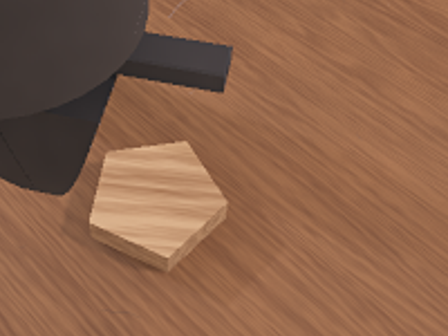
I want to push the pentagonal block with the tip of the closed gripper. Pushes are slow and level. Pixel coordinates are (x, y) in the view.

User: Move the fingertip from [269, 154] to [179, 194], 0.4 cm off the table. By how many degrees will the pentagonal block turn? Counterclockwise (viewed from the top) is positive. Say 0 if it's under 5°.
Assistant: 0
